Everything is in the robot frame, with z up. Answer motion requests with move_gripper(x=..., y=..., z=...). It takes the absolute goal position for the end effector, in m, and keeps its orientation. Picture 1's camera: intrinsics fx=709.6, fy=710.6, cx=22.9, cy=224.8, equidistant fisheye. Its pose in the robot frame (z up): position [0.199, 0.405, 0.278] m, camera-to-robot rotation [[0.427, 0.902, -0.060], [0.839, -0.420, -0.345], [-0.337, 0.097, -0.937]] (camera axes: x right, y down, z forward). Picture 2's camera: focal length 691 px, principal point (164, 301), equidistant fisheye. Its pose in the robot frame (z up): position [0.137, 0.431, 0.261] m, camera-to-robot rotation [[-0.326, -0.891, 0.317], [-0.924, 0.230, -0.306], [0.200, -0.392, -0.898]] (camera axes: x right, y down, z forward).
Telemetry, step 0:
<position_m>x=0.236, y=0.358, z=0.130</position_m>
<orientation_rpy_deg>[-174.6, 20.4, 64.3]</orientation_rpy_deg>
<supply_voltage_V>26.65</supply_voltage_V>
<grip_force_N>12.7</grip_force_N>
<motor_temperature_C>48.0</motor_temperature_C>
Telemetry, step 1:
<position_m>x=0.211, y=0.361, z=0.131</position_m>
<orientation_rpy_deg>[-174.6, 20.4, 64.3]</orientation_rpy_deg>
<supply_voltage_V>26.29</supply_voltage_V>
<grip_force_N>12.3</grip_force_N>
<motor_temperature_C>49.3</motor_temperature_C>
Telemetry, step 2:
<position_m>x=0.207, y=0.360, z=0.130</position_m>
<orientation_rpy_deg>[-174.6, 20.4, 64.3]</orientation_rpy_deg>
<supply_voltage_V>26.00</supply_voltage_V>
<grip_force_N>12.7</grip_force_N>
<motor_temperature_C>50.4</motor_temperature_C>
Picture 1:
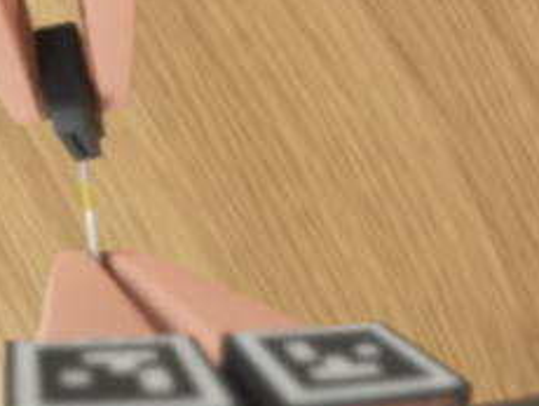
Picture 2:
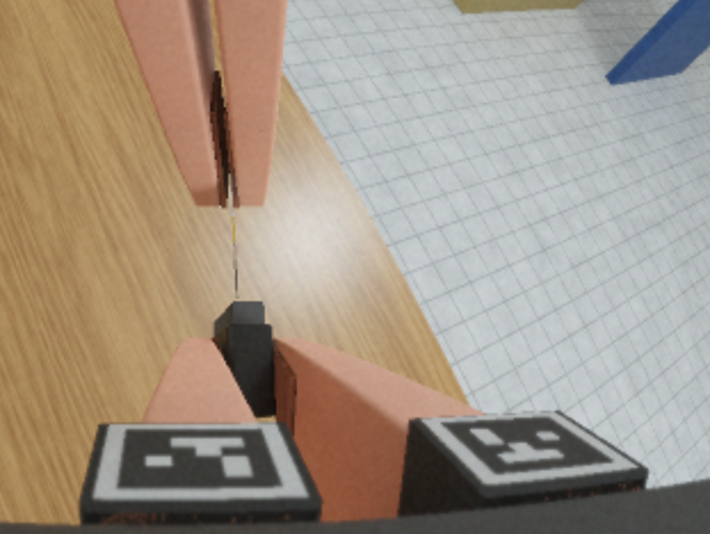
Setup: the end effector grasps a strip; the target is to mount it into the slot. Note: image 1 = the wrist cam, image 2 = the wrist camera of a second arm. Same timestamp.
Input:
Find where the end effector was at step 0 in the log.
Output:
x=0.236, y=0.358, z=0.130
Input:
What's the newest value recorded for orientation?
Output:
[-174.6, 20.4, 64.3]
